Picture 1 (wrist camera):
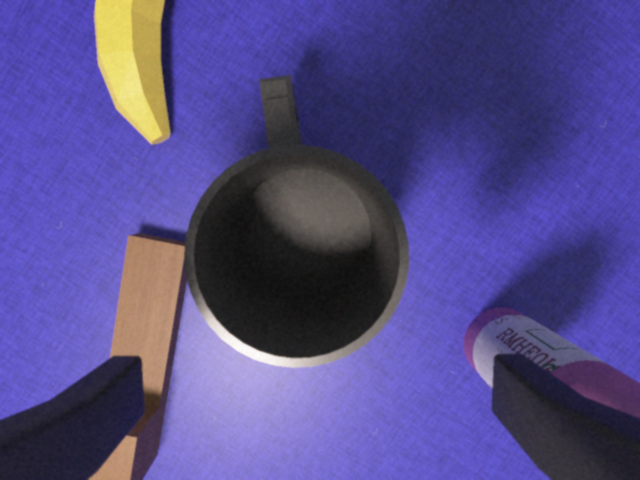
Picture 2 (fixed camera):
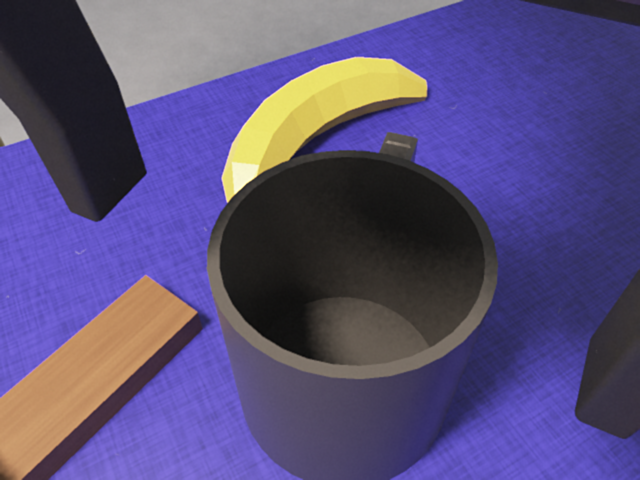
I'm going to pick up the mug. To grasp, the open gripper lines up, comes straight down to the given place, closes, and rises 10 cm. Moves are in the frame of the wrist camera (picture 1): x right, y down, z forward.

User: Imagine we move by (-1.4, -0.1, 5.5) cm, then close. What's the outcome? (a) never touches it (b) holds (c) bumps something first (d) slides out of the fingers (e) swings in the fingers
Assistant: d
